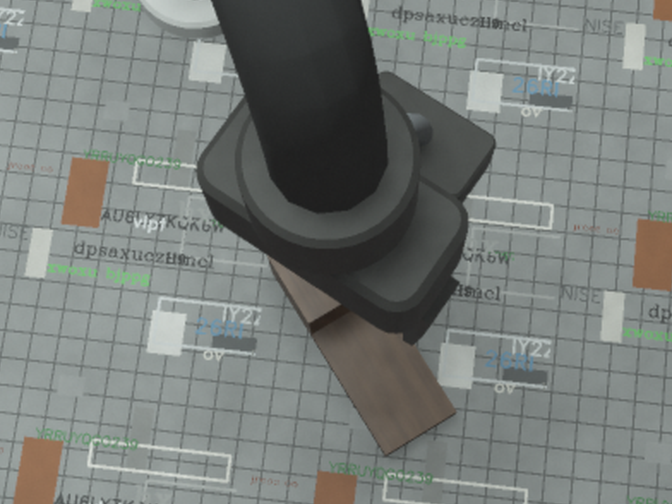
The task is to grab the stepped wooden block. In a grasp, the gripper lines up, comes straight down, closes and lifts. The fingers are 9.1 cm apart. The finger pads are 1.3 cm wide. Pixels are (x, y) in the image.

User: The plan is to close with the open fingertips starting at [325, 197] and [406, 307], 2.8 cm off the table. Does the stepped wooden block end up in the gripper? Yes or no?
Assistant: Yes
